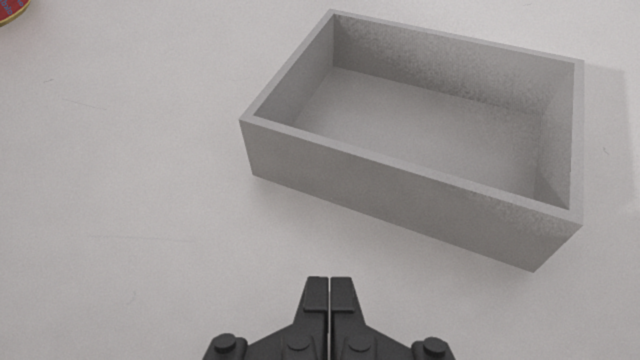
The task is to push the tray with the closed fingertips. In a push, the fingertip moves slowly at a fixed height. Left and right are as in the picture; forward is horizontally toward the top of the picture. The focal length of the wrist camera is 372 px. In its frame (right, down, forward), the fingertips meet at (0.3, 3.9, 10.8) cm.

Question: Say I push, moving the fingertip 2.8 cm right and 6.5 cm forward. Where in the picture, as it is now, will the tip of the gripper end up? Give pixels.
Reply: (396, 147)

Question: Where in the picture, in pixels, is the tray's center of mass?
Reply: (412, 127)

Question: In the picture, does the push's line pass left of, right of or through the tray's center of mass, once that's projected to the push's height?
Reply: Through it

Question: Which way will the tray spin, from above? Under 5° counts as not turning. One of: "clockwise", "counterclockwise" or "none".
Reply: none

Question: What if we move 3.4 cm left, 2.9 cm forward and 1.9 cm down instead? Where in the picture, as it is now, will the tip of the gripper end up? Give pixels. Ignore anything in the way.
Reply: (237, 252)

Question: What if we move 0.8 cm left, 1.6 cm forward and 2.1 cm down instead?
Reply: (306, 287)
